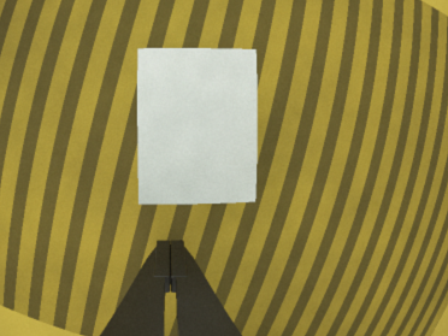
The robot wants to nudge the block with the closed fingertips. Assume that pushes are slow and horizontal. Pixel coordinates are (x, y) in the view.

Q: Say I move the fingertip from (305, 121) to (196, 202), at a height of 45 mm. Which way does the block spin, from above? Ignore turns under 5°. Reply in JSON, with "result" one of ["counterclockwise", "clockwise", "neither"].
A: {"result": "clockwise"}
